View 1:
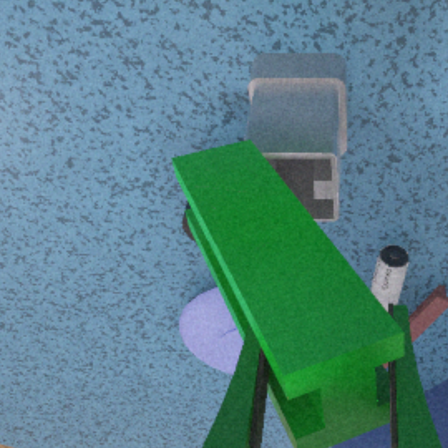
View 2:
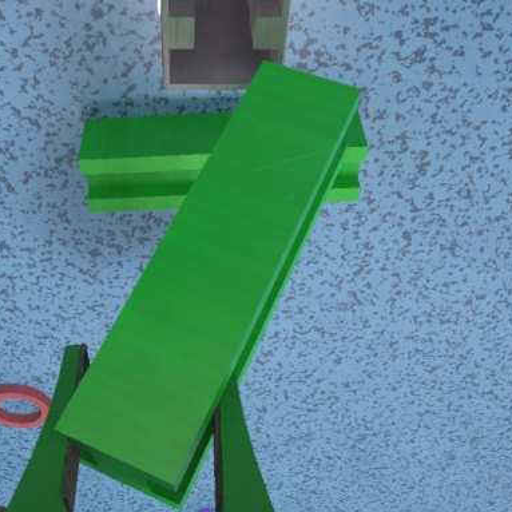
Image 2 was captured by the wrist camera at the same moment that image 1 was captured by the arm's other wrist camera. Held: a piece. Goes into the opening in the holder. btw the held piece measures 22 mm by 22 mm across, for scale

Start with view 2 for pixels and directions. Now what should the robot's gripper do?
Tilt the piece's back end 28 deg to the right and 9 deg nearer to the camera, pivoting on its tip. Shift the piece 16 mm to the left and 16 mm nearer to the camera. Then push it straight in.
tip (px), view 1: (219, 184)
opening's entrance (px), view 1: (292, 190)
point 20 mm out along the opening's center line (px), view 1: (287, 236)
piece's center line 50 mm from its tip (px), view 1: (276, 277)
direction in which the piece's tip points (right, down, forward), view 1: [-0.43, -0.53, 0.73]
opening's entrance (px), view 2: (224, 33)
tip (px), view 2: (306, 111)
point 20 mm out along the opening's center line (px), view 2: (227, 82)
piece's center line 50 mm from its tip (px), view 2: (216, 287)
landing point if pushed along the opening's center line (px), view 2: (301, 84)
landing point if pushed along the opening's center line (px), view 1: (224, 158)
